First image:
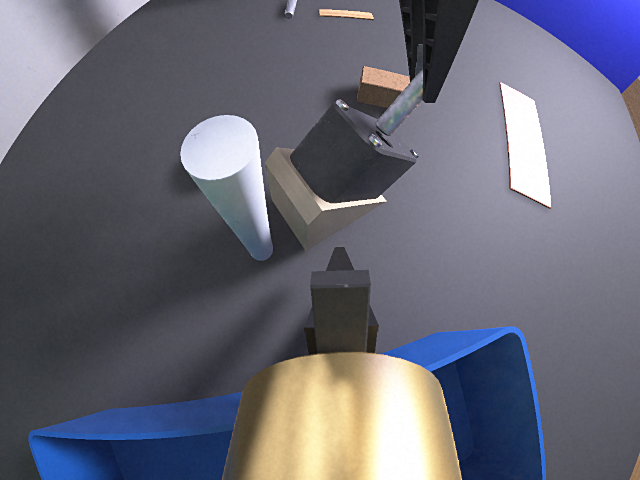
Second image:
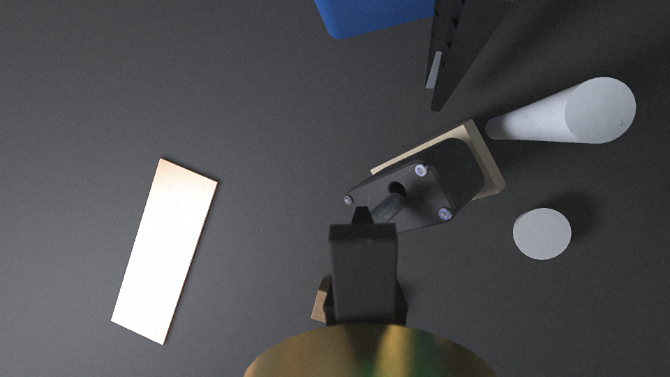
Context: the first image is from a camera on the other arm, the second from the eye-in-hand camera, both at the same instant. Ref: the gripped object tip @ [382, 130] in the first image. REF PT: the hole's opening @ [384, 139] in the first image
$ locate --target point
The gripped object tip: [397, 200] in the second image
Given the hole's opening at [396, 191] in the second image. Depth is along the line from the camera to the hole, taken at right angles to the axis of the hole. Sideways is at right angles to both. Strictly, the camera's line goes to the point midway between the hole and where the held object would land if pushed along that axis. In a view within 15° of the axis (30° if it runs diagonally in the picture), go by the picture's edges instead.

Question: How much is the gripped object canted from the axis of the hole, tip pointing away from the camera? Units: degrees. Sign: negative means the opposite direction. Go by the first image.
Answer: 3.1

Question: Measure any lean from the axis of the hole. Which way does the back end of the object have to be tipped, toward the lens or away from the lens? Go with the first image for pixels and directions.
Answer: Away from the lens
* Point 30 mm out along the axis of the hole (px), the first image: [426, 96]

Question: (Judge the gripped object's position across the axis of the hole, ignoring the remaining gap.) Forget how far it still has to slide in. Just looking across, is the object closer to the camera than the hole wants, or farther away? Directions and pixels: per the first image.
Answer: farther away

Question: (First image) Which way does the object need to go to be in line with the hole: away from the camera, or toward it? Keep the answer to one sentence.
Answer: It needs to go toward the camera.
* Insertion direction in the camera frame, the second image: [0.68, -0.40, 0.61]
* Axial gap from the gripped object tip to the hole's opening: 2.1 mm
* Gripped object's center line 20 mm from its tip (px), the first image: [408, 100]

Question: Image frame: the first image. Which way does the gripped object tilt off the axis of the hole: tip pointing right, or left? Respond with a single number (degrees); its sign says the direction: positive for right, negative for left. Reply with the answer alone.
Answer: 2.9

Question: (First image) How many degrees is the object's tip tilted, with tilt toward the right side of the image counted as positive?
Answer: 2.9°
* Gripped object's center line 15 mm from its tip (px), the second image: [382, 213]
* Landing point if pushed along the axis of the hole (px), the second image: [400, 198]
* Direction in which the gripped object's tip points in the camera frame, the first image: [-0.55, 0.58, 0.60]
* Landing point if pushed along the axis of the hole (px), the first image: [379, 133]

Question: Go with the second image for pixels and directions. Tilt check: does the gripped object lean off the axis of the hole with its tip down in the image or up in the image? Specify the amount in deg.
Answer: 2.4° up
